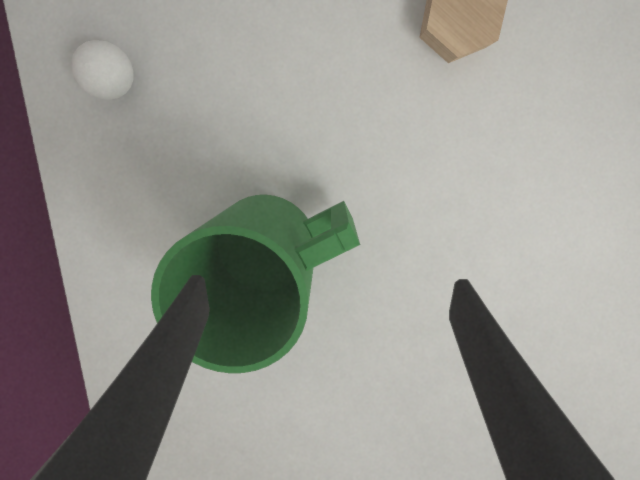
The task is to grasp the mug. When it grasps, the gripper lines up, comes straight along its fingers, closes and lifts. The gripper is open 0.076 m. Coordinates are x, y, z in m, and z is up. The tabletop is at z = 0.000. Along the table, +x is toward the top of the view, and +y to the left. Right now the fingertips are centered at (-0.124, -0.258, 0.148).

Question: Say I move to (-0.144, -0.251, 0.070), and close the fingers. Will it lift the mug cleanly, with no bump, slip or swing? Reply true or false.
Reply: true

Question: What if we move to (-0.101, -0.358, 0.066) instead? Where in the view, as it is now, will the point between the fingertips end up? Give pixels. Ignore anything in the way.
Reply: (533, 190)

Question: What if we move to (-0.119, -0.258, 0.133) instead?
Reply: (328, 264)

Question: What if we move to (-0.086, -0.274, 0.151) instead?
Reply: (387, 173)

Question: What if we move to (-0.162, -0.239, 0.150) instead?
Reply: (271, 403)

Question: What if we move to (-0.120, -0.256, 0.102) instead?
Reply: (323, 245)

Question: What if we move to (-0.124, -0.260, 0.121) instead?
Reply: (334, 268)

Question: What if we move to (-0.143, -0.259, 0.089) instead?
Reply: (332, 285)
